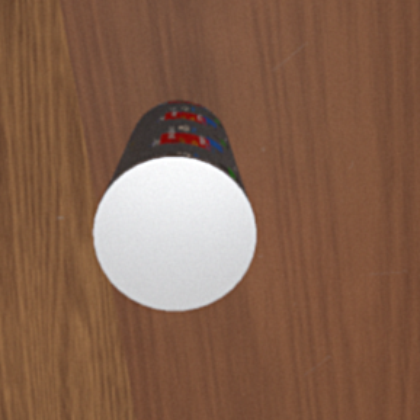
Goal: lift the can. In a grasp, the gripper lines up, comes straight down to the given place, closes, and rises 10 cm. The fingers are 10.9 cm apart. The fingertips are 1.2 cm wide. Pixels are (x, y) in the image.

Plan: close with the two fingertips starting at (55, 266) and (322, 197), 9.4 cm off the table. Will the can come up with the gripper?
Yes
